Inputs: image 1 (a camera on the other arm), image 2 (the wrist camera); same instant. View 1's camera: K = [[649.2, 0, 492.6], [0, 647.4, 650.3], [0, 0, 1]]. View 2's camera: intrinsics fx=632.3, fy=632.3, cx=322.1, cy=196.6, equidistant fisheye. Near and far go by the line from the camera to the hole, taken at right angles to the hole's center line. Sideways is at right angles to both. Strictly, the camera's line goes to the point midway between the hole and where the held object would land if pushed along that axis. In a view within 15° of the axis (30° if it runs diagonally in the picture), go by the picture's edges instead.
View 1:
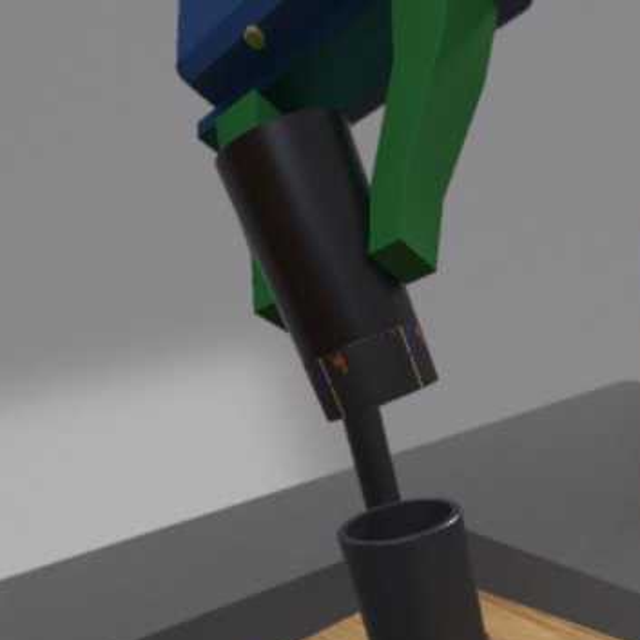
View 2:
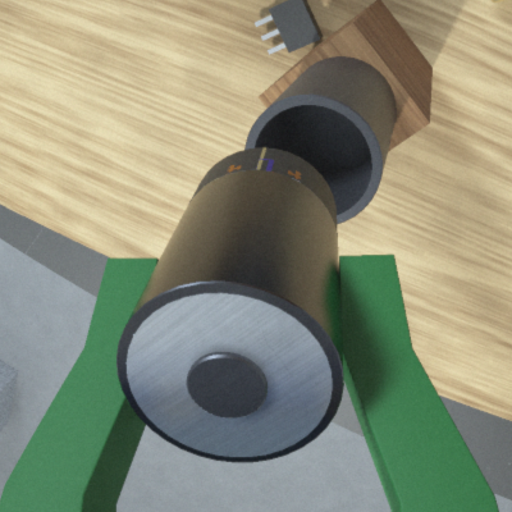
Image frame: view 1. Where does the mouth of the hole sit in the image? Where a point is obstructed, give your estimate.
(398, 519)
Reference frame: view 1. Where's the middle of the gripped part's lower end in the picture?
(383, 401)
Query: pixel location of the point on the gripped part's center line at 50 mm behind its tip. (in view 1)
(301, 194)
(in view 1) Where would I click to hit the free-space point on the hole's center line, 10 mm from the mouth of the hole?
(391, 487)
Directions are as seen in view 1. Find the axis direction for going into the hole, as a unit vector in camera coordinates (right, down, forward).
[0.16, 0.85, 0.51]
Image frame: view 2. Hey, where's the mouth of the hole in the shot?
(311, 163)
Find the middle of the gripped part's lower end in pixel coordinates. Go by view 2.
(264, 216)
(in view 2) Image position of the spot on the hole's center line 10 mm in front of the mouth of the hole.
(304, 176)
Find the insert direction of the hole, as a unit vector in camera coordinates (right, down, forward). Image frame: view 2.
[0.18, -0.38, 0.91]
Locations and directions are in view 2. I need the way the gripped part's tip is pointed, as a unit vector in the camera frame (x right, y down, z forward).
[0.00, -0.36, 0.93]
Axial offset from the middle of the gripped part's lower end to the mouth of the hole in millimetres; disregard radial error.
34.5 mm
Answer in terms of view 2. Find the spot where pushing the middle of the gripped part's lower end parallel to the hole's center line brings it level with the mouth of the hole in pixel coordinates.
(296, 165)
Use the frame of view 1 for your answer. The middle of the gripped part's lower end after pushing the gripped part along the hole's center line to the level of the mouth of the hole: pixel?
(411, 518)
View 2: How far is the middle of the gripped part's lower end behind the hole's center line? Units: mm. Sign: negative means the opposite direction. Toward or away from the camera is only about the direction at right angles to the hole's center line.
2.8
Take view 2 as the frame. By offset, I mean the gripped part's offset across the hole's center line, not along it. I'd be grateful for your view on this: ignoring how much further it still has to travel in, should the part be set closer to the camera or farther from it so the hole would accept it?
closer
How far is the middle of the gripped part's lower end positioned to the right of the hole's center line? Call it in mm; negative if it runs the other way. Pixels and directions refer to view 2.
-3.4
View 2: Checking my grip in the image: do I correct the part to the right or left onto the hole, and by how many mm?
Right, 3.4 mm
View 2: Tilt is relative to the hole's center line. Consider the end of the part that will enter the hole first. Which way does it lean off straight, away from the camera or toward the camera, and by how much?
Away from the camera, 7°
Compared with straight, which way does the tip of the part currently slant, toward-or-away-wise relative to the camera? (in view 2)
Away from the camera
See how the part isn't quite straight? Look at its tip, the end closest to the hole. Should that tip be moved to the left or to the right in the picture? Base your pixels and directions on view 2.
Right
